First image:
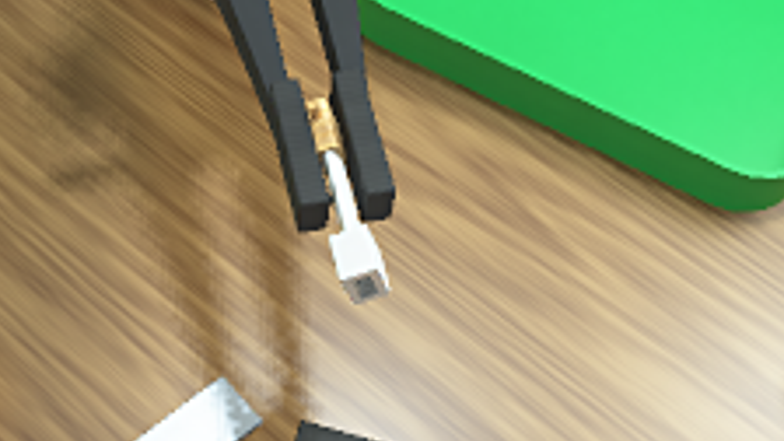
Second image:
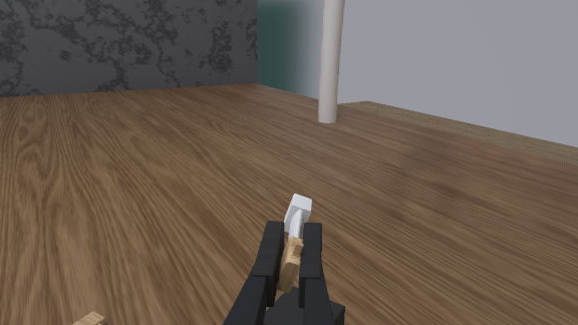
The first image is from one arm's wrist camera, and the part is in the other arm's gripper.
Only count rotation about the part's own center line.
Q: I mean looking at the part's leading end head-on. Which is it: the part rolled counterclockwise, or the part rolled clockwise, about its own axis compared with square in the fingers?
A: Counterclockwise
